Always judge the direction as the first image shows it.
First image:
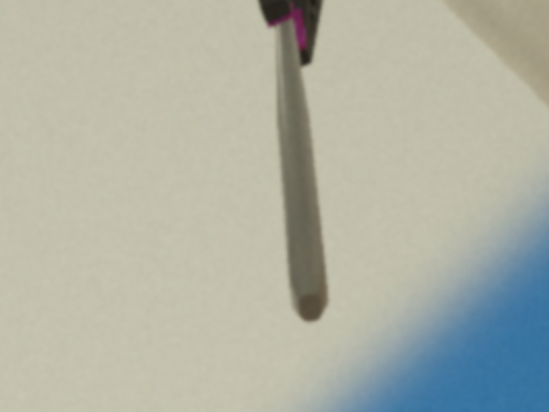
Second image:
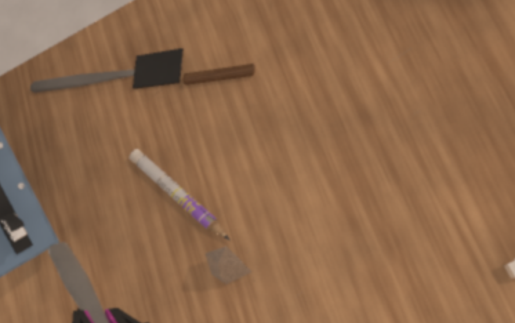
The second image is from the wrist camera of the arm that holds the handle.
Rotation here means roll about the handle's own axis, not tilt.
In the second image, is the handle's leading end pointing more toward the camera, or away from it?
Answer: away
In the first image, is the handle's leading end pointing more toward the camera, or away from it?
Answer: toward
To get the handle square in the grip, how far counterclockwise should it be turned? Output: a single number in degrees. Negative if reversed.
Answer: 15
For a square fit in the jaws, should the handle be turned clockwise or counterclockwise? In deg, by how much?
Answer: counterclockwise, 15°
